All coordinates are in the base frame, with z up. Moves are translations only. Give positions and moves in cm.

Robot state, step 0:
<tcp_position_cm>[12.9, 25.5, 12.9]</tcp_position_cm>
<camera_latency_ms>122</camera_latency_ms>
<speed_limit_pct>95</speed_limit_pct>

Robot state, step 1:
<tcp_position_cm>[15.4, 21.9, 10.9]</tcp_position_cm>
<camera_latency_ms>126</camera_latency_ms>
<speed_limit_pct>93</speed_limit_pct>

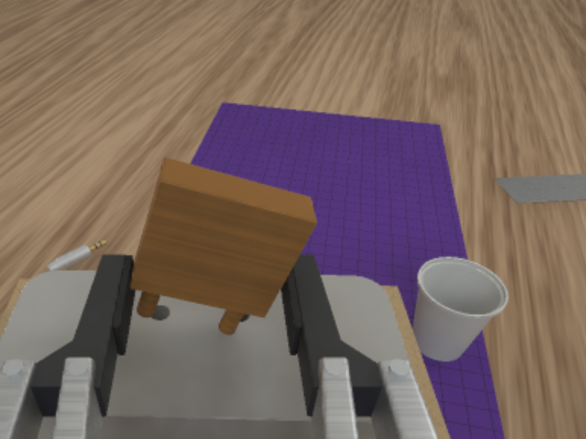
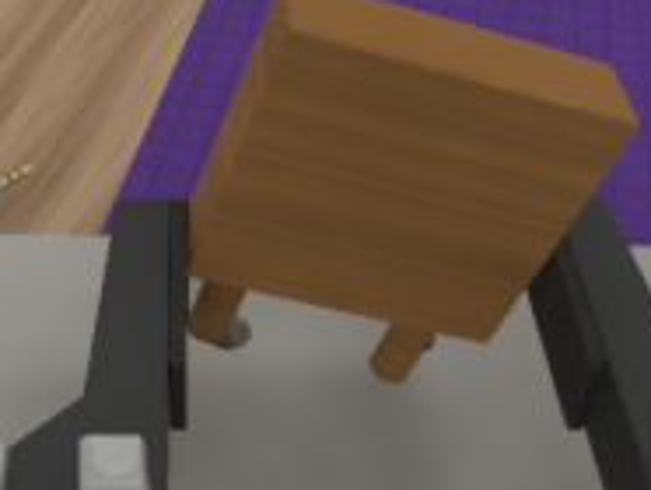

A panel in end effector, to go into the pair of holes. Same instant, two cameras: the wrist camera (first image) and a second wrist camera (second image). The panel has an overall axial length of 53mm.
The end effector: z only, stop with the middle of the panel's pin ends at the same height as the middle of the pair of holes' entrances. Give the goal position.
[15.4, 21.9, 10.4]
